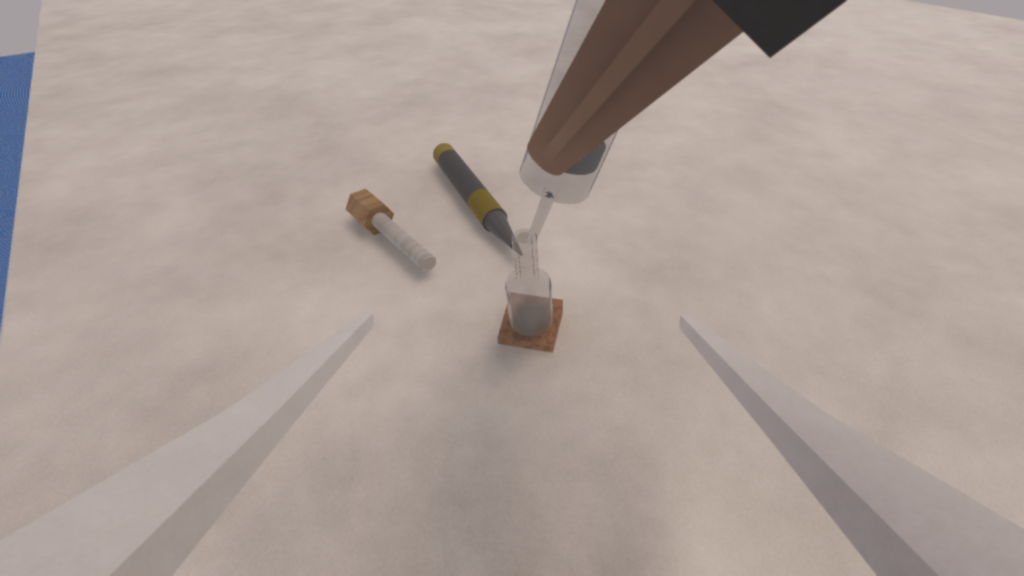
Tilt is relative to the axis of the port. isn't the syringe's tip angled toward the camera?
yes
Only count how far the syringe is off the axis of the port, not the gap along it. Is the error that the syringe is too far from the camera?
No
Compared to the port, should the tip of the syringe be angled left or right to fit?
Right.
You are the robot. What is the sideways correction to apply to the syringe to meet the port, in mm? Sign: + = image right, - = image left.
-2.5 mm
